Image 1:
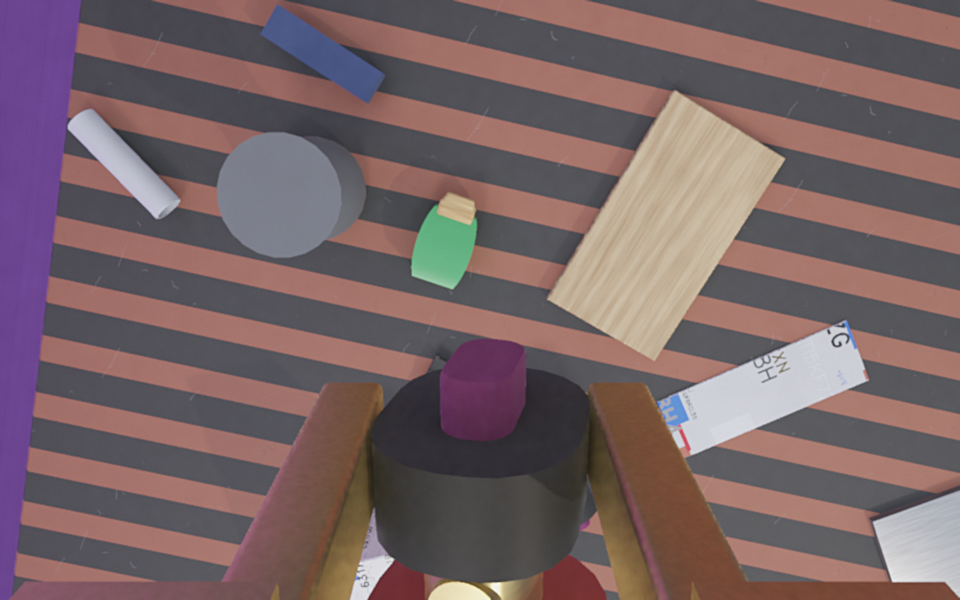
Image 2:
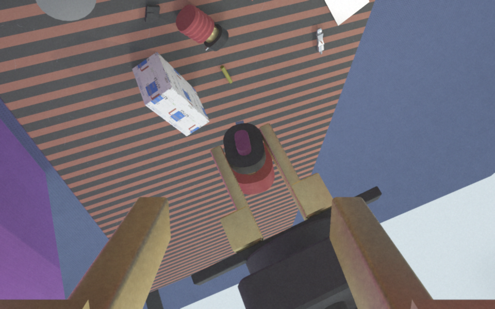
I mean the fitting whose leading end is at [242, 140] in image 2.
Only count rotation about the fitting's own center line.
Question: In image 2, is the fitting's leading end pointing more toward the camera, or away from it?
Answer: Toward

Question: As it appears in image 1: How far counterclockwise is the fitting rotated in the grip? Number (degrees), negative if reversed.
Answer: -14
